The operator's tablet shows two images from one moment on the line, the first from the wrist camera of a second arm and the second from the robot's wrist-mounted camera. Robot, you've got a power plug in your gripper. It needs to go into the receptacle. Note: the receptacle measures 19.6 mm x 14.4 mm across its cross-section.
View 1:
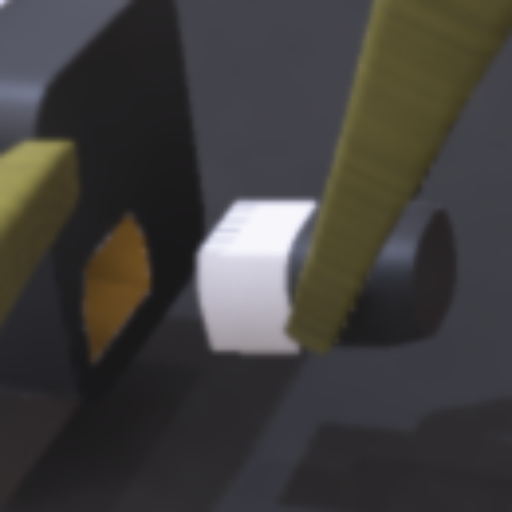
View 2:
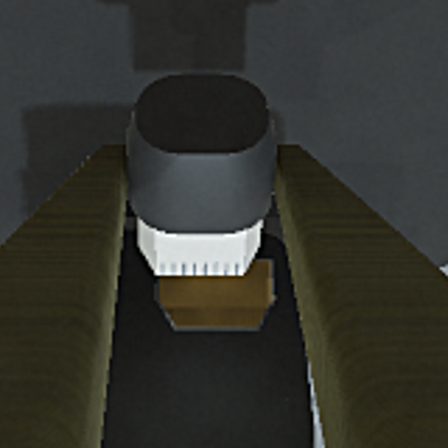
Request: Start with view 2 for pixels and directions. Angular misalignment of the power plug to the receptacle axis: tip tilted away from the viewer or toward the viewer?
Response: Away
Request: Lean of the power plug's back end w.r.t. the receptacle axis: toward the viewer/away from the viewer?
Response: Toward
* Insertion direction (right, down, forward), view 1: [-0.97, -0.07, 0.22]
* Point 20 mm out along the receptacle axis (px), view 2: (218, 215)
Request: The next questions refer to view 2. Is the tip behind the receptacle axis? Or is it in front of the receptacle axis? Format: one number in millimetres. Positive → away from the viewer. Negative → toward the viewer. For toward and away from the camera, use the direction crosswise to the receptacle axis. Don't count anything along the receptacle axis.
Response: -1.9
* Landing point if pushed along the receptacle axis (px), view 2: (198, 300)
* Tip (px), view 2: (199, 239)
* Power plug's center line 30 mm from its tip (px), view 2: (202, 118)
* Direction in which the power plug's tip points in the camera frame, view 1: [-0.96, 0.02, 0.26]
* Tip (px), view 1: (226, 270)
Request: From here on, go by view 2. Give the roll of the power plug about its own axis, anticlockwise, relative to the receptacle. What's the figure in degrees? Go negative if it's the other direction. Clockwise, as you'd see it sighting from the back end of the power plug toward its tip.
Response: 0
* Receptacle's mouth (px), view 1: (115, 281)
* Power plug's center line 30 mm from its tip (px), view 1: (426, 272)
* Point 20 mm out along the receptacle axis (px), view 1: (246, 295)
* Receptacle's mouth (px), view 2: (215, 292)
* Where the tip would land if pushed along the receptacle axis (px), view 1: (123, 259)
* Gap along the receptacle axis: 16.0 mm
